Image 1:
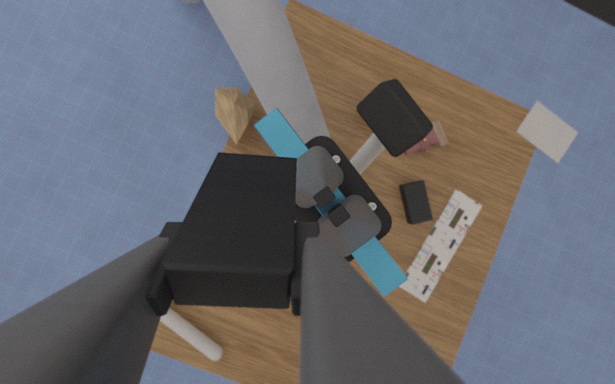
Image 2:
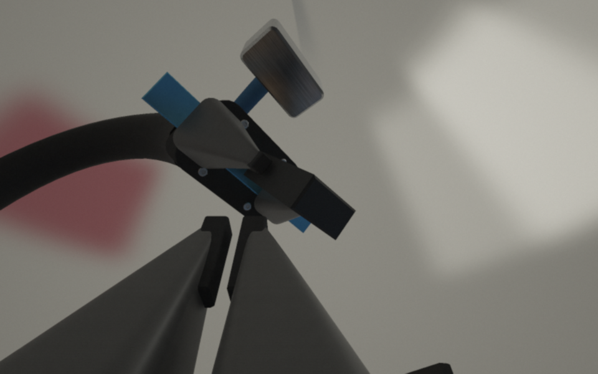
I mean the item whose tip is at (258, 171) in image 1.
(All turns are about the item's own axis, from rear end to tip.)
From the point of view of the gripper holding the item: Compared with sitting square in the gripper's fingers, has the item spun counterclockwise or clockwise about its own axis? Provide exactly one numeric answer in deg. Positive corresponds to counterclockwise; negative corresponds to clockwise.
-5.2
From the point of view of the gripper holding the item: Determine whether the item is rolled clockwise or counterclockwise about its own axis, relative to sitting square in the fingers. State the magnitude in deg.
5.2° clockwise
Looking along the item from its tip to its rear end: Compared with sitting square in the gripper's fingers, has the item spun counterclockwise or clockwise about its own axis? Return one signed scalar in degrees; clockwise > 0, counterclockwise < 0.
-5.2
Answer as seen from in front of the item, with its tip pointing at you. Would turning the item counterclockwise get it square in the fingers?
no
